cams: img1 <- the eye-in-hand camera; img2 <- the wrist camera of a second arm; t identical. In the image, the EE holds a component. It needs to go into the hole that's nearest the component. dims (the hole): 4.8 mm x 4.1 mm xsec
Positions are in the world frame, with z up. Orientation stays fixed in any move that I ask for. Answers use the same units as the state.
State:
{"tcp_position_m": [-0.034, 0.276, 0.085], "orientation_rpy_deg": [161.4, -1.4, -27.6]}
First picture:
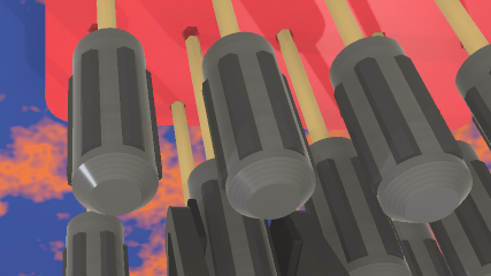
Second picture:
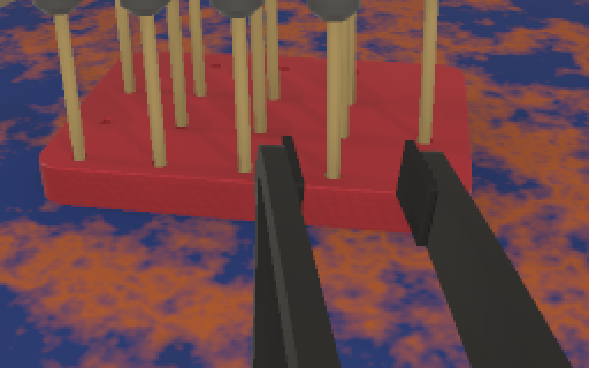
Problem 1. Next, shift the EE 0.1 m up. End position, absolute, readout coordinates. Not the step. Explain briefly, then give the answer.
Now at [-0.034, 0.276, 0.085]
Move by [0.000, 0.000, 0.100]
x: -0.034 + 0.000 = -0.034
y: 0.276 + 0.000 = 0.276
z: 0.085 + 0.100 = 0.185
=> [-0.034, 0.276, 0.185]
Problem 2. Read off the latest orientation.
[161.4, -1.4, -27.6]
